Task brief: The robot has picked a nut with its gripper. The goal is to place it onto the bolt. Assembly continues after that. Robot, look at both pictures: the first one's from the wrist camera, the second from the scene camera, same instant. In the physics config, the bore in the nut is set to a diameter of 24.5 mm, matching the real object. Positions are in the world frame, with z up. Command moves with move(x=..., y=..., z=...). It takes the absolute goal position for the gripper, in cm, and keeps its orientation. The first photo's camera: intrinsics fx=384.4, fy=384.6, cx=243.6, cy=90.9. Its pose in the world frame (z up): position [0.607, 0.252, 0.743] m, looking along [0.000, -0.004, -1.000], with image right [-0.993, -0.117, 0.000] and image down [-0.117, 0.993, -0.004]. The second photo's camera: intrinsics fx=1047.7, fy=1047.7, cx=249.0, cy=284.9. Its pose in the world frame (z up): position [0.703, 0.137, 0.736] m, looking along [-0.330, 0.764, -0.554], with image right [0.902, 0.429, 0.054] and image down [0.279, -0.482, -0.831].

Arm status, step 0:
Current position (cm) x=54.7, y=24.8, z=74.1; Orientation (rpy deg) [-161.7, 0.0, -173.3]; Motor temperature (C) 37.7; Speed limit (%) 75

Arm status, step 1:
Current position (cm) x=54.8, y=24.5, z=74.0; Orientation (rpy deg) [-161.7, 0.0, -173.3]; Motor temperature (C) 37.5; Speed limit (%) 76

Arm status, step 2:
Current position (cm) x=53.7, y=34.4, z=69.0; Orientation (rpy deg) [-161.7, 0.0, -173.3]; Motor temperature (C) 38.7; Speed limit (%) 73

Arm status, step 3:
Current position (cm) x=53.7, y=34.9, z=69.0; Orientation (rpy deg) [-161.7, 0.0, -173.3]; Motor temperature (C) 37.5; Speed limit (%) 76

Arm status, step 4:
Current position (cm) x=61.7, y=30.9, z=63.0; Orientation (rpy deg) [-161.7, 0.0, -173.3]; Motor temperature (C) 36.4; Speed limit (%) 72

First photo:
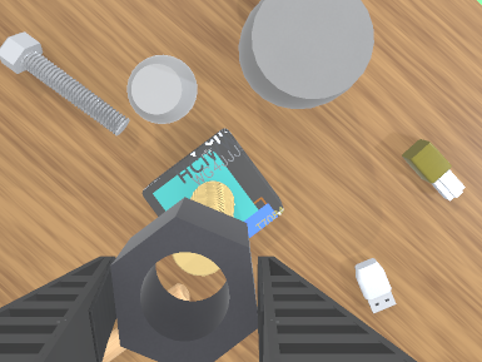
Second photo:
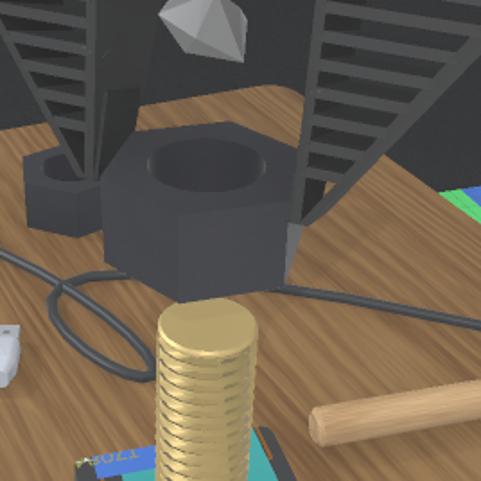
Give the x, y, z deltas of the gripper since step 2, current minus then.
x=8.0, y=-3.5, z=-6.0

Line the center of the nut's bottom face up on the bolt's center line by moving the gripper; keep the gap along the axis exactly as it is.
move(x=61.7, y=31.2, z=63.0)

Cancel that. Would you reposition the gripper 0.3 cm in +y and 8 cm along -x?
move(x=53.7, y=31.2, z=63.0)
